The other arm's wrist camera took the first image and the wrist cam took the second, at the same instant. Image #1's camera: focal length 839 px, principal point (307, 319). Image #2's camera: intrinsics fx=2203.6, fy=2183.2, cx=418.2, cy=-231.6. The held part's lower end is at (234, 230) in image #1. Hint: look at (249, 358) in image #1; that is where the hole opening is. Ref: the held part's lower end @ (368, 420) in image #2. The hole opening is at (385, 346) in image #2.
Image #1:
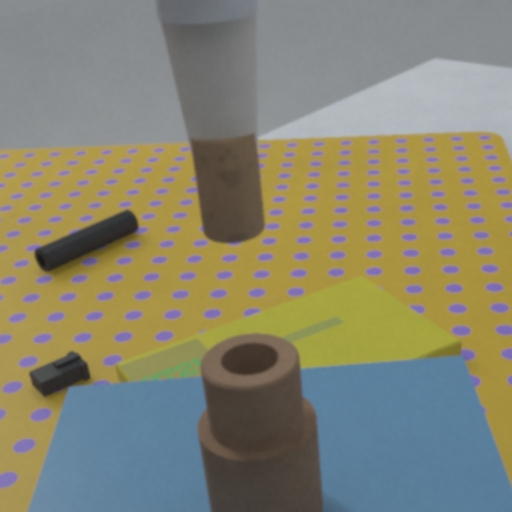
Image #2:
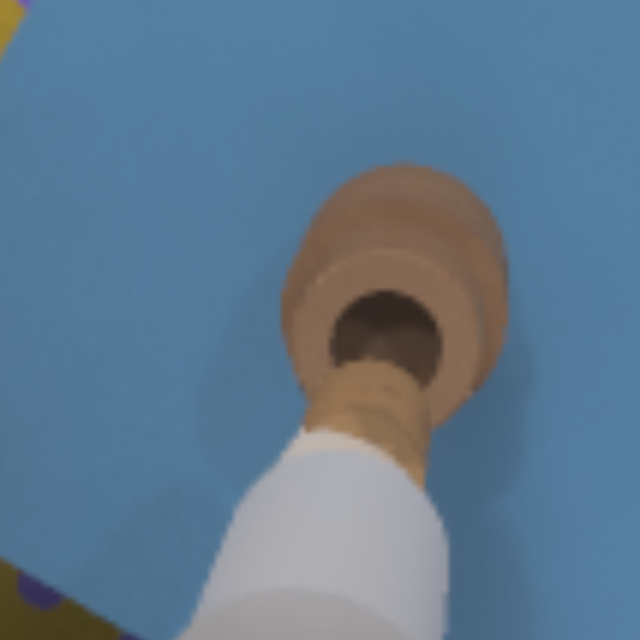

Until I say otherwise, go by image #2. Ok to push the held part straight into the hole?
Yes. It's lined up and straight, so guide it straight in.
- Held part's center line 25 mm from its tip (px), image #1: (212, 50)
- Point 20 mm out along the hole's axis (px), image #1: (235, 242)
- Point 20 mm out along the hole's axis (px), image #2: (370, 413)
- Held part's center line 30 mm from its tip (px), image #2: (335, 564)
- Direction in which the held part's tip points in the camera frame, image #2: [0.04, 0.03, 1.00]
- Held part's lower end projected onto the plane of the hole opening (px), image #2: (385, 346)
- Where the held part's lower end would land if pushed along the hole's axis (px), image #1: (249, 358)

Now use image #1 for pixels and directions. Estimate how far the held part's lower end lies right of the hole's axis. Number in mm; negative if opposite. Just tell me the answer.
0.0
